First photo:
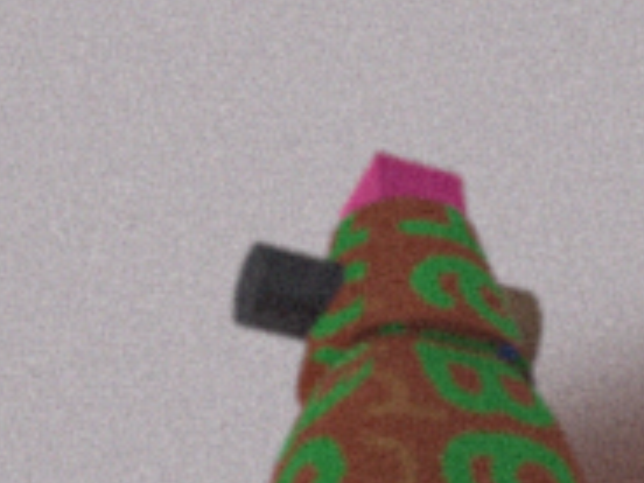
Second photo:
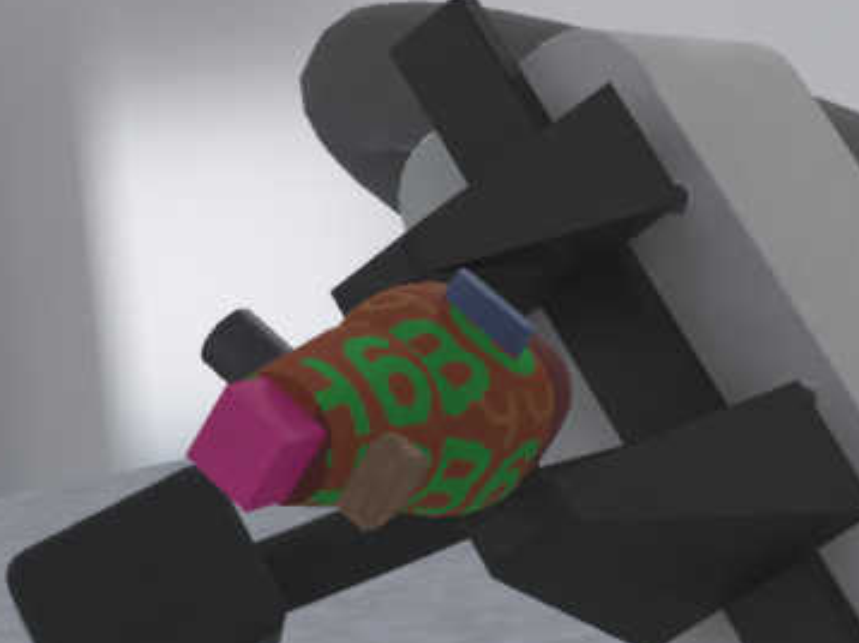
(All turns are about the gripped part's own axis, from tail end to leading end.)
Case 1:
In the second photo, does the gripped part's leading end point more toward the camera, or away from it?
Toward

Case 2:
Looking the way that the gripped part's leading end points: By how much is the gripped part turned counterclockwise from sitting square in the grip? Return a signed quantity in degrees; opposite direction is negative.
-20
